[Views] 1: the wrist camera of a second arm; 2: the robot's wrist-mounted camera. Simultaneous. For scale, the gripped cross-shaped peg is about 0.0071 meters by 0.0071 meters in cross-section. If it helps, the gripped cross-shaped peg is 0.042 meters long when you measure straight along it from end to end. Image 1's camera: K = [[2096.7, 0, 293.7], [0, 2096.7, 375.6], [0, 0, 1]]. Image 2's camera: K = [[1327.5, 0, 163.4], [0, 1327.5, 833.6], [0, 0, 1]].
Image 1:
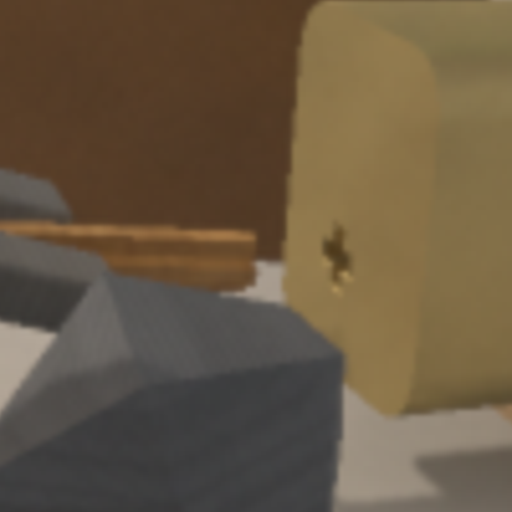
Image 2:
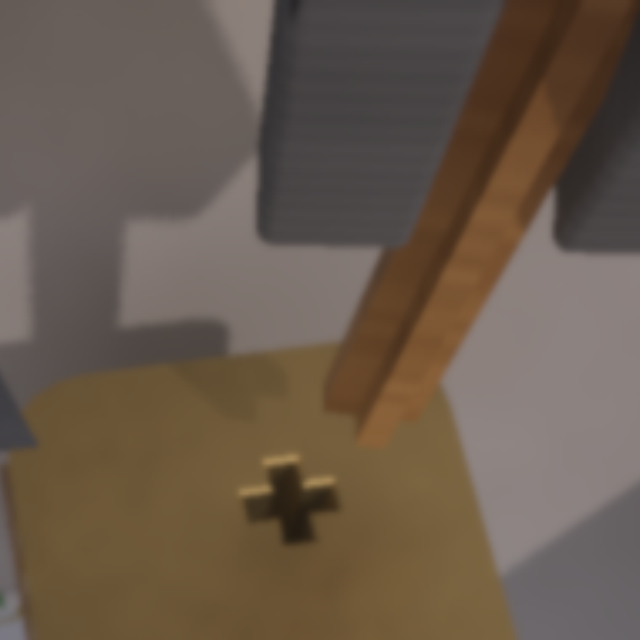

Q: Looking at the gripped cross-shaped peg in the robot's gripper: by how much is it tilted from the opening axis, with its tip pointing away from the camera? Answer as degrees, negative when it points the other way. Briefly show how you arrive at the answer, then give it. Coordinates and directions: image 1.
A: If it were straight, the gripped cross-shaped peg would be seen about 67° from end-on
It's seen about 71° from end-on
Its rear end leans 71 - 67 = 4° further from the camera, so its tip points nearer to the camera
Answer: -4

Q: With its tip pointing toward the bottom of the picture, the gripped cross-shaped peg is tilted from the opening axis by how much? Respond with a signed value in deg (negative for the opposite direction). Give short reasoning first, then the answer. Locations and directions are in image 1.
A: Tip at [248, 262]
10 mm back along its center line: [169, 259]
If it were straight, that would be at [170, 267]
The difference has a component of 8.1 px toward the top of the picture
At about 8.46 px/mm, that's 8.1 / 8.46 = 1.0 mm
Its rear end leans asin(1.0 / 10) = 6° that way, so its tip points toward the bottom of the picture
Answer: +6

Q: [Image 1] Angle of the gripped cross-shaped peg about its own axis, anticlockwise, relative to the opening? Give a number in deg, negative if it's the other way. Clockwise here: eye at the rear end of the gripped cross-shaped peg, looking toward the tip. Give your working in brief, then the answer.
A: Across its tip, its midline runs from [243, 287] to [254, 236]
Matched to the opening, that would run from [244, 290] to [252, 234]
So it's rolled about 12° clockwise
Answer: -12

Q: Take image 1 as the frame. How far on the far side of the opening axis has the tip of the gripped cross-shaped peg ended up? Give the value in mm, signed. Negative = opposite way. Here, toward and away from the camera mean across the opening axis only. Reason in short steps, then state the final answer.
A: Image 1: tip at [248, 262], opening at [336, 257]
Image 2: tip at [369, 404], opening at [290, 500]
Let g be the gap along the axis, d the offset away from image 1's camera, and s the offset downward in image 1
s ≈ -0.1 mm
In image 1 it looks 10.6 mm out along the axis: 0.91 g + 0.42 d = 10.6
In image 2 it looks 4.1 mm across the axis (right is positive): 0.73 d - 0.69 s = 4.1
Solving: g = 9.1 mm, d = 5.5 mm
Answer: +5.5
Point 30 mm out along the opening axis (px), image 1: [98, 273]
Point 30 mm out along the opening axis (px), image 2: [355, 222]
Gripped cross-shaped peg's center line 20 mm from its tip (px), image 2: [464, 216]
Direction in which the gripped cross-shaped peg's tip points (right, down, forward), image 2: [-0.13, 0.25, 0.96]
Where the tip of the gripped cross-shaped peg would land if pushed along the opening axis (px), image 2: [349, 473]
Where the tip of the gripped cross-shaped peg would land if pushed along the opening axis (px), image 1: [317, 258]

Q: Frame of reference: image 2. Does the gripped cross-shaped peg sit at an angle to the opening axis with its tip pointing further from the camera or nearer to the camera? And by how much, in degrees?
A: 1° further
